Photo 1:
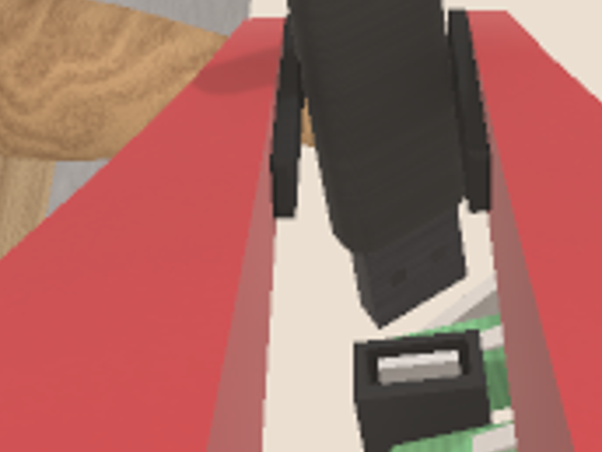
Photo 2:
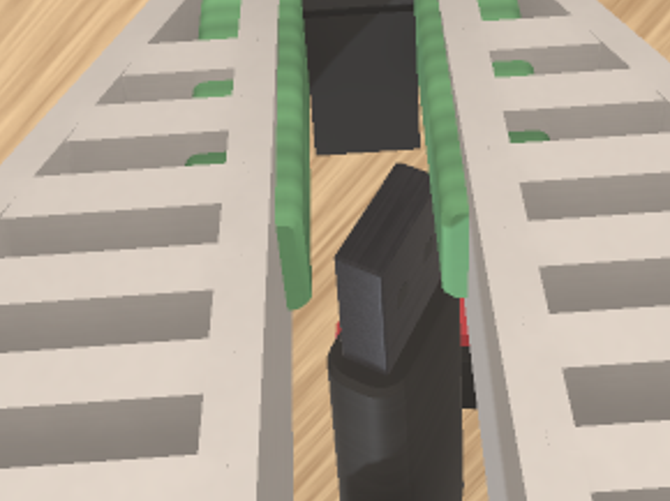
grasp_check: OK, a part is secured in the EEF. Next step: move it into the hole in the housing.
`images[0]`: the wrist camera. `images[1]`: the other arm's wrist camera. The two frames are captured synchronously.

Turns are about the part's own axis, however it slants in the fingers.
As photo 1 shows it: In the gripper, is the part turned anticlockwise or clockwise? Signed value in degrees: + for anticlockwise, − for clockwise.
29
